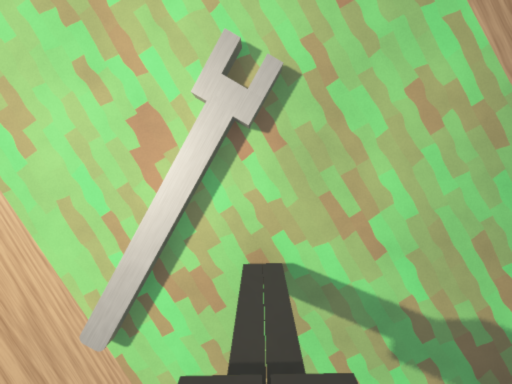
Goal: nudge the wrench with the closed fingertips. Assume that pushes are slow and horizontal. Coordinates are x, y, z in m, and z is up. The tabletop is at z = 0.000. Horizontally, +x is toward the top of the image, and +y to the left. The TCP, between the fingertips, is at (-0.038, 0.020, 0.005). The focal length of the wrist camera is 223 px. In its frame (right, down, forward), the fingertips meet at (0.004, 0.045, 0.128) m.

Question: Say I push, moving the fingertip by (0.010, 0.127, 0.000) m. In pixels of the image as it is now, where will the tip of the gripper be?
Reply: (44, 252)

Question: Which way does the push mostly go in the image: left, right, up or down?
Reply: left

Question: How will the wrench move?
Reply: It slides, and turns clockwise by about 30° (seen from above).

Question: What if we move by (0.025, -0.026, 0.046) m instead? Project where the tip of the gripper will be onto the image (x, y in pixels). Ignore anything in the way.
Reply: (337, 258)

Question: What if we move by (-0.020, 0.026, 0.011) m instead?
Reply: (214, 316)
